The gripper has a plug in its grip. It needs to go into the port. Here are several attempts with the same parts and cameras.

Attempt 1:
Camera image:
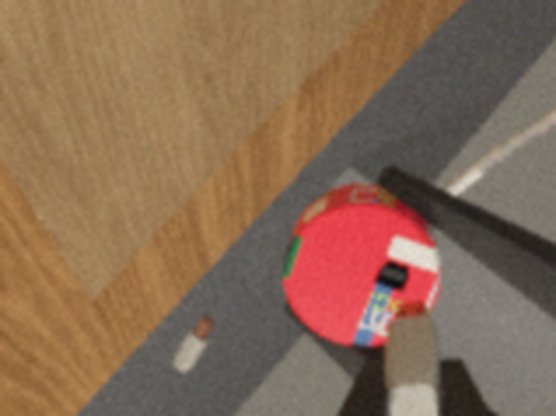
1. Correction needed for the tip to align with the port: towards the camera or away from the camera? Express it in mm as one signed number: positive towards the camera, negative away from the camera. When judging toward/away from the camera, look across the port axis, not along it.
0.8

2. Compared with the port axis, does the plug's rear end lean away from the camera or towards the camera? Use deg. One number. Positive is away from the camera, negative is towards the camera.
0.6

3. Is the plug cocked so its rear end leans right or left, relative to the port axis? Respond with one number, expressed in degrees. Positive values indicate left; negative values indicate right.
0.4

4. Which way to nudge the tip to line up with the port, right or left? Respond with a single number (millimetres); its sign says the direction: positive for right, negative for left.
-4.7
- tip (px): (412, 315)
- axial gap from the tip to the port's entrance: 21.5 mm

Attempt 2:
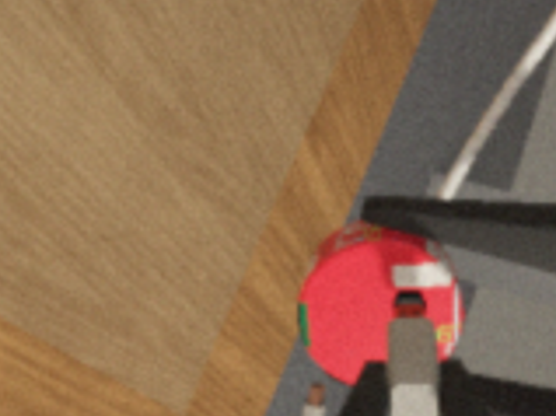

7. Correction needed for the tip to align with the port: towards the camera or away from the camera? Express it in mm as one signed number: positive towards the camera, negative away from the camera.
-0.1

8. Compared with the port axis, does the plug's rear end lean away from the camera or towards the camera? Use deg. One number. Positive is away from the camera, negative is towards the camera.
-0.3

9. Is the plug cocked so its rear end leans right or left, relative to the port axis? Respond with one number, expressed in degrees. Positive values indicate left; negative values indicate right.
-0.5

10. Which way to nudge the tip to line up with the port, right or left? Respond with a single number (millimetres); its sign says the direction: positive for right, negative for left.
0.0
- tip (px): (409, 317)
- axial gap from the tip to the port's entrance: 7.1 mm

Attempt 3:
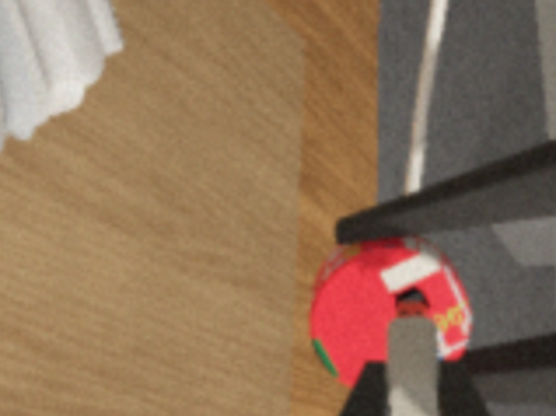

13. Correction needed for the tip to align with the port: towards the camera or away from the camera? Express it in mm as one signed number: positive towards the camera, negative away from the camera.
-1.7

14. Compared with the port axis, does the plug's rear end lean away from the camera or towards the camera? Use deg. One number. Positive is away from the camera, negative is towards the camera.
2.2

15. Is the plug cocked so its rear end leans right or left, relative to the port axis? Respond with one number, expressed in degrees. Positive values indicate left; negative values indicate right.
4.2

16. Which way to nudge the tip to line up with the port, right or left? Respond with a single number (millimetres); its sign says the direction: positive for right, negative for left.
0.5
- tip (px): (411, 316)
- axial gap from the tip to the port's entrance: 12.2 mm

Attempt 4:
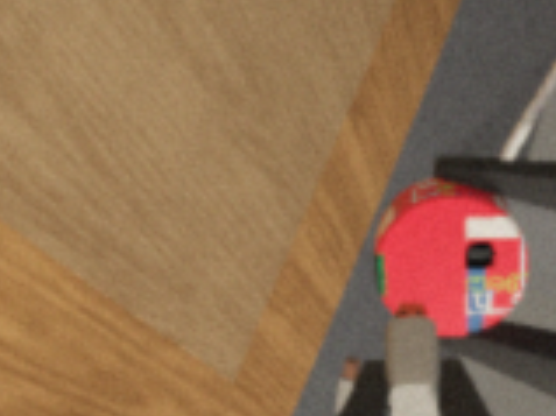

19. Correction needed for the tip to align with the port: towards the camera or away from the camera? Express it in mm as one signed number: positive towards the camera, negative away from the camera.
2.2

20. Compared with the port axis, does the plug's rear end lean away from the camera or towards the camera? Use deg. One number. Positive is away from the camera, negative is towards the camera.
0.0

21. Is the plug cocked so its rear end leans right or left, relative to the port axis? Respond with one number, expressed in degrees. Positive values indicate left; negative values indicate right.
0.0

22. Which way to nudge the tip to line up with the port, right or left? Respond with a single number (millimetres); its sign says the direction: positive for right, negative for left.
18.9
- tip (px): (411, 316)
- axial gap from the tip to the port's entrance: 26.2 mm

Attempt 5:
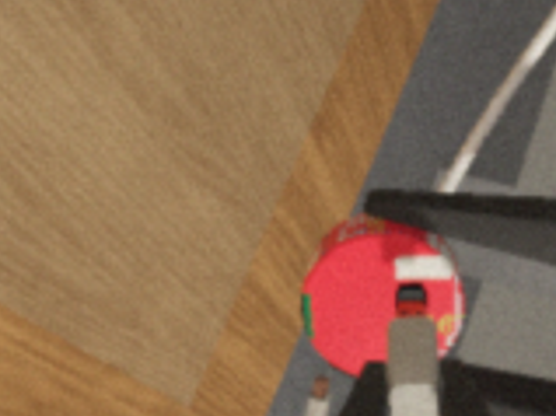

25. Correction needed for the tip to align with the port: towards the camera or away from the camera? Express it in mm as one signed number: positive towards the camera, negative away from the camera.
0.0

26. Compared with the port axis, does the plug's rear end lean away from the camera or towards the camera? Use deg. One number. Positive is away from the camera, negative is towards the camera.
0.0

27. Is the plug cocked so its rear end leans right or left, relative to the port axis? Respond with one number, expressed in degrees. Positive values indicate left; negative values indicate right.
0.0

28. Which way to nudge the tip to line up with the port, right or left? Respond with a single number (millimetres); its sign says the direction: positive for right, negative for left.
0.0
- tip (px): (411, 316)
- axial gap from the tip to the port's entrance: 11.2 mm

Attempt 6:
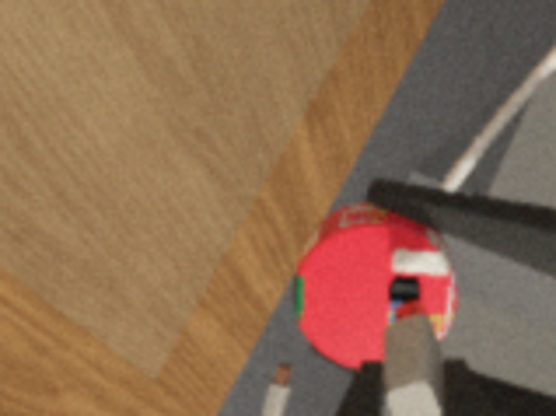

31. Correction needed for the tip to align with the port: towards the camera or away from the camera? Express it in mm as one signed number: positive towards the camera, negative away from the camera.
1.7

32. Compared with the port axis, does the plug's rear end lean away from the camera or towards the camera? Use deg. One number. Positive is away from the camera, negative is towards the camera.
0.0

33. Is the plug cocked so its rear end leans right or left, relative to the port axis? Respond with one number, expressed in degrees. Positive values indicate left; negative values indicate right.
0.0

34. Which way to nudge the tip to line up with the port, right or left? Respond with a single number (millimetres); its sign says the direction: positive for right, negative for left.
-1.5
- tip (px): (411, 316)
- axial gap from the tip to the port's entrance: 11.3 mm

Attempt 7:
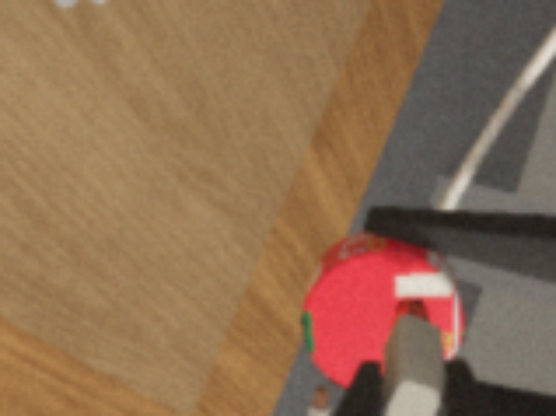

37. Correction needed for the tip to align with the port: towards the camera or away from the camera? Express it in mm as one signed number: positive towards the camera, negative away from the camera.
-4.5

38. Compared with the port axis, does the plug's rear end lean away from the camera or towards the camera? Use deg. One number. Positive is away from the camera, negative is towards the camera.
0.0

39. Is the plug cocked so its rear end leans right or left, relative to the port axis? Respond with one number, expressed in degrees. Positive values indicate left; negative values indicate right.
0.0

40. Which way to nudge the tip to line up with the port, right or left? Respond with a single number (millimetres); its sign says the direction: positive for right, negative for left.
-0.1
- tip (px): (411, 316)
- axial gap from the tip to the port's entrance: 11.1 mm

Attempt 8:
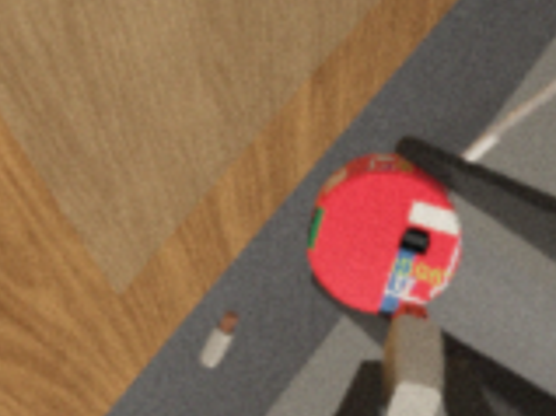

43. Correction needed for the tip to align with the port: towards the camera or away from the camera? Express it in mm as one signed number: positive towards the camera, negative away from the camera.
7.6

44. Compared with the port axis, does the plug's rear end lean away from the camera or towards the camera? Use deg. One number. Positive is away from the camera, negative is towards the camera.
0.0

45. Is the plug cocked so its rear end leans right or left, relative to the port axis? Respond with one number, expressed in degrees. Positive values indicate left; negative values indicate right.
-0.3

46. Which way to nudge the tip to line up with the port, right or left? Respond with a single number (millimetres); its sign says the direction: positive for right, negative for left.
1.8
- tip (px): (411, 316)

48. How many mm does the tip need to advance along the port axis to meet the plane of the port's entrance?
Unclear from this far: about 18 to 41 mm. A closer look would help.
